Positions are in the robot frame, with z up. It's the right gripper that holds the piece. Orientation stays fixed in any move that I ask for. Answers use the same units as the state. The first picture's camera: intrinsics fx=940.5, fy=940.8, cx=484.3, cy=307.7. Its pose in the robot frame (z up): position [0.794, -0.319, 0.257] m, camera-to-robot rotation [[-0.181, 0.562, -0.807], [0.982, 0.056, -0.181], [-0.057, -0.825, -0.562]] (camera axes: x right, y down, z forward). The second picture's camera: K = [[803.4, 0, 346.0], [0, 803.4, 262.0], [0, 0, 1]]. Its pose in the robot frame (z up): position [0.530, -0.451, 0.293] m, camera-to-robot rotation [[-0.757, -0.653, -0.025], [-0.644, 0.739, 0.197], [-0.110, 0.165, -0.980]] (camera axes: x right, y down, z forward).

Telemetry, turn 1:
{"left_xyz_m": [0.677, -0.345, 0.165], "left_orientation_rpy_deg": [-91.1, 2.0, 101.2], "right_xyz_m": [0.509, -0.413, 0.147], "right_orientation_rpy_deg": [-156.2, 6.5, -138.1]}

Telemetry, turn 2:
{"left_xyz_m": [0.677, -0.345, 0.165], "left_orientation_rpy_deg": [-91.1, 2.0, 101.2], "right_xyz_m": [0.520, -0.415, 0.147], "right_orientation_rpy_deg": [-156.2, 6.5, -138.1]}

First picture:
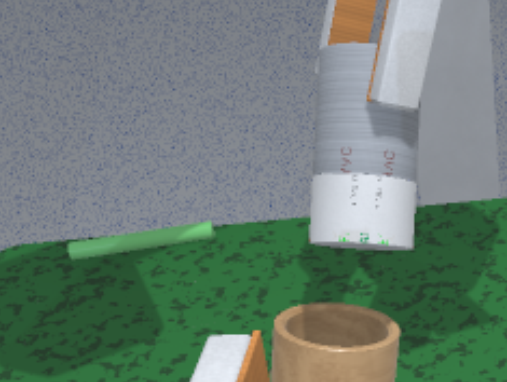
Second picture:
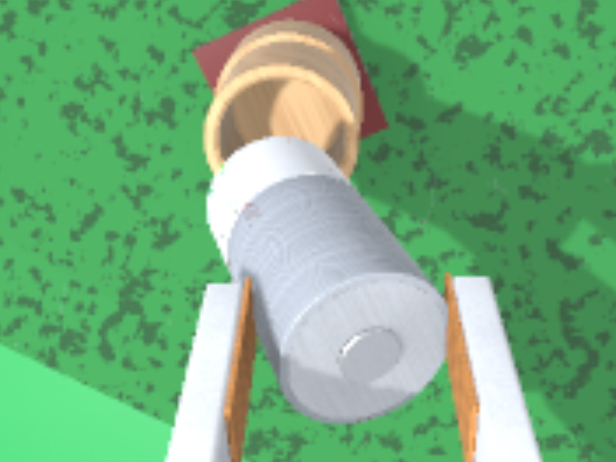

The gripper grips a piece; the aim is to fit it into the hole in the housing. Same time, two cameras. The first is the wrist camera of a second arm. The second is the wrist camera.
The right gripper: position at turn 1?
[0.509, -0.413, 0.147]
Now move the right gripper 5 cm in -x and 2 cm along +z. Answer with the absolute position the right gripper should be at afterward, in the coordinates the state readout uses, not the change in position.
[0.470, -0.415, 0.167]
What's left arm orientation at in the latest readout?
[-91.1, 2.0, 101.2]
